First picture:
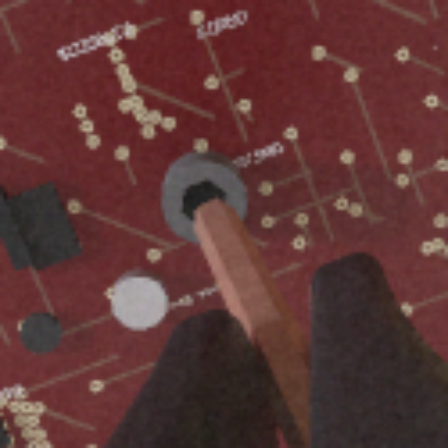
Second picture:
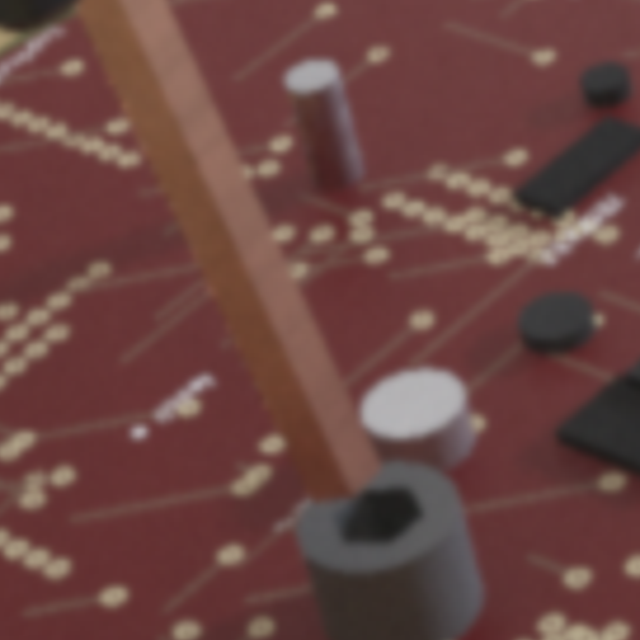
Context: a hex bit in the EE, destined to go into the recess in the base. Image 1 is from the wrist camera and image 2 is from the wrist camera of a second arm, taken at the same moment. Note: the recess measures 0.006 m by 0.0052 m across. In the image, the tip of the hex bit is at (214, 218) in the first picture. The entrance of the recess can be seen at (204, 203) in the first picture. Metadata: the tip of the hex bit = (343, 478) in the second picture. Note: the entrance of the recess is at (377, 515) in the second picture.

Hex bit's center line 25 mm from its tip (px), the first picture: (250, 291)
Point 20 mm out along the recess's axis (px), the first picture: (206, 244)
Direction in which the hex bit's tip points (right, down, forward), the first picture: [-0.17, -0.30, 0.94]
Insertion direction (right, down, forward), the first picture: [-0.04, -0.24, 0.97]
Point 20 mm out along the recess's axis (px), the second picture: (307, 256)
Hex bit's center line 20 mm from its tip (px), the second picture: (224, 226)
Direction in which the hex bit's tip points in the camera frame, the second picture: [0.33, 0.81, 0.49]
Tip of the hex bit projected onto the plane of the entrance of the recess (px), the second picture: (352, 513)
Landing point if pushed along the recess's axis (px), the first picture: (214, 213)
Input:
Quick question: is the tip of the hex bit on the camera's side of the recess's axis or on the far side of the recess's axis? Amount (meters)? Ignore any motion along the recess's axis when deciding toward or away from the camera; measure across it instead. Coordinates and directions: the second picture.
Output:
0.0009 m to the far side
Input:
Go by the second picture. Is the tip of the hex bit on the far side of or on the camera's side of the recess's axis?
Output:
Far side
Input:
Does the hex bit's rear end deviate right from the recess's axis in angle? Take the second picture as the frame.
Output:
No
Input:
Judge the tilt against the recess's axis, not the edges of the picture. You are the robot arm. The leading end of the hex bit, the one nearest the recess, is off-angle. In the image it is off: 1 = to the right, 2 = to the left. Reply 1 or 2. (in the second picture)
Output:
1
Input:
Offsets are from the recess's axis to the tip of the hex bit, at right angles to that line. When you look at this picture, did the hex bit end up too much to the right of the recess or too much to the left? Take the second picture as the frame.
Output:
left
